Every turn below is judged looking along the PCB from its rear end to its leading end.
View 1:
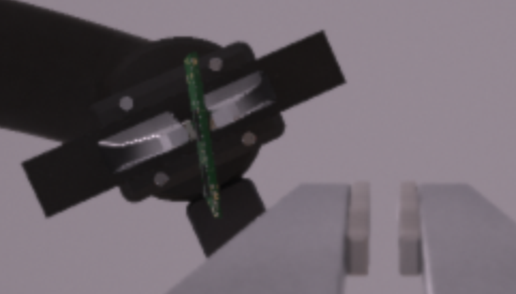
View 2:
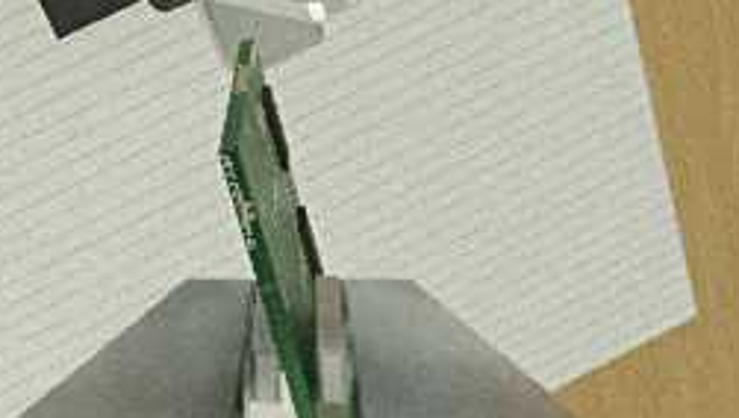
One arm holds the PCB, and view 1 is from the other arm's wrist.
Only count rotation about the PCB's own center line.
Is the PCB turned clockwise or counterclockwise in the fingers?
Counterclockwise
